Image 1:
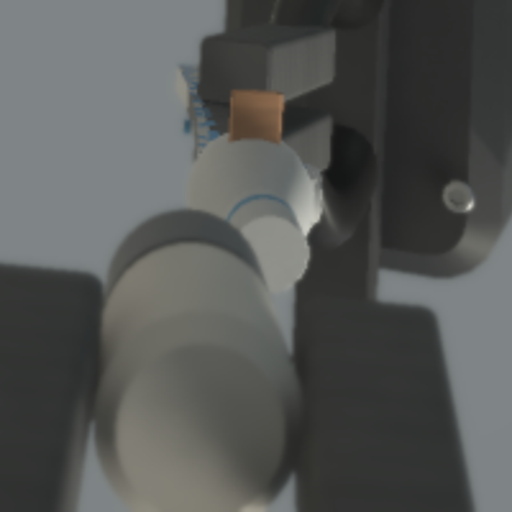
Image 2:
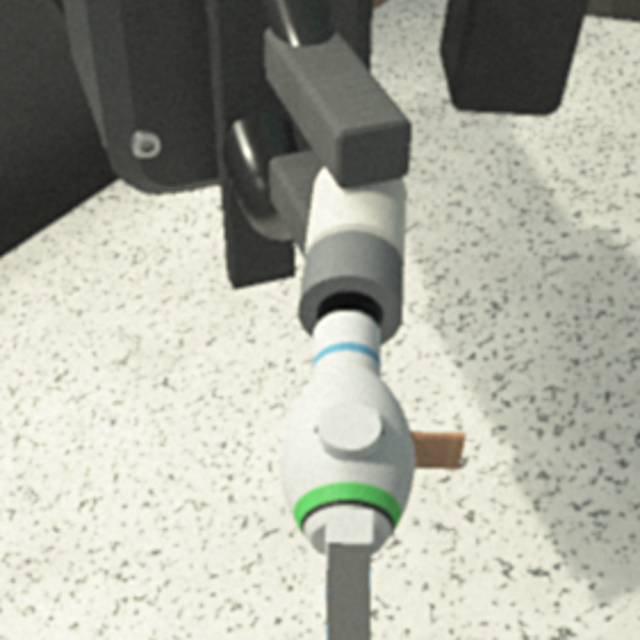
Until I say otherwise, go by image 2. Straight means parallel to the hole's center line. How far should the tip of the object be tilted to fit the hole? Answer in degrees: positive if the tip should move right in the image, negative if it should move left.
+4°
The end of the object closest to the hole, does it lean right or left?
It leans left.
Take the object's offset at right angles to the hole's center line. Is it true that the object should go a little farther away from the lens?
Yes
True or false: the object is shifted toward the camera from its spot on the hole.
True
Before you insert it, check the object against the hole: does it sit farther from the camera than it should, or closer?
Closer
